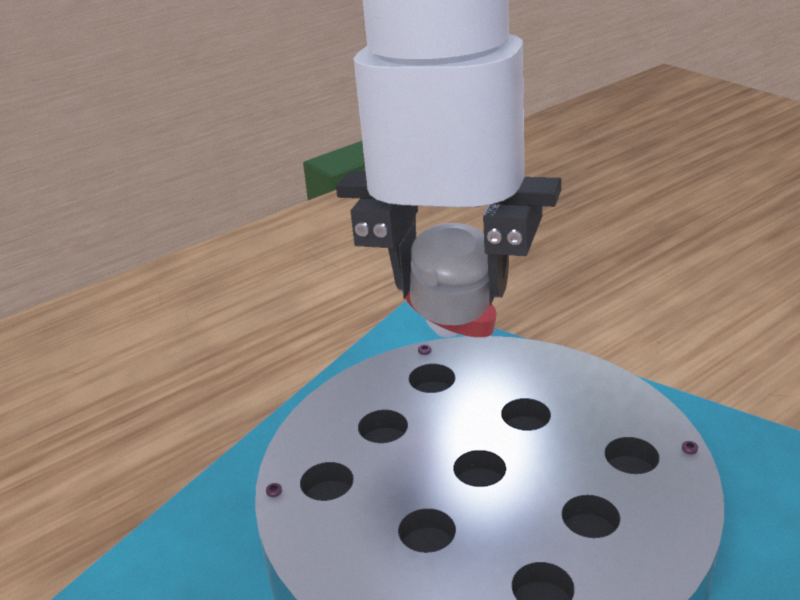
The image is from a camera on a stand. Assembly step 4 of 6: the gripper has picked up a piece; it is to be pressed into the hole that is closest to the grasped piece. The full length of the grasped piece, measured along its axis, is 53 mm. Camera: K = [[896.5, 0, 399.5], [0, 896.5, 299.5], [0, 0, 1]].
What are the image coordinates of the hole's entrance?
(432,378)
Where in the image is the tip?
(447,327)
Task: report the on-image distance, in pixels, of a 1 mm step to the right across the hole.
2.1
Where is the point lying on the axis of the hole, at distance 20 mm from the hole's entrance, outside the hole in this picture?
(430,344)
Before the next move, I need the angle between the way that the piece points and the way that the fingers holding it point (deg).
18.4°
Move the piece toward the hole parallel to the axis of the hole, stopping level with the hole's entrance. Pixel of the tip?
(448,373)
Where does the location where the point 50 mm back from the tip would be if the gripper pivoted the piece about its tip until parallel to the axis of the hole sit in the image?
(443,232)
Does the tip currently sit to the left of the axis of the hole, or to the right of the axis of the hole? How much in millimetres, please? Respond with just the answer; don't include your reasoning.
right, 7.9 mm
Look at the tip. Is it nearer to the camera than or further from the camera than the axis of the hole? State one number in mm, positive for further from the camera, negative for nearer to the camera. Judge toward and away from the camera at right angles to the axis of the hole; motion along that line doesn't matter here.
2.8
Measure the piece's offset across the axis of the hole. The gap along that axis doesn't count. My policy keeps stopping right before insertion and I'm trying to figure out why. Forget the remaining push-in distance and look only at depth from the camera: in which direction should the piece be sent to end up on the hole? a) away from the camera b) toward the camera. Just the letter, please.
b
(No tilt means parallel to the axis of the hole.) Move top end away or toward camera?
away
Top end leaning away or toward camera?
toward
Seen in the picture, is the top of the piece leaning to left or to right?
right
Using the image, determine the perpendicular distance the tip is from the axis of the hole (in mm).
8.4 mm
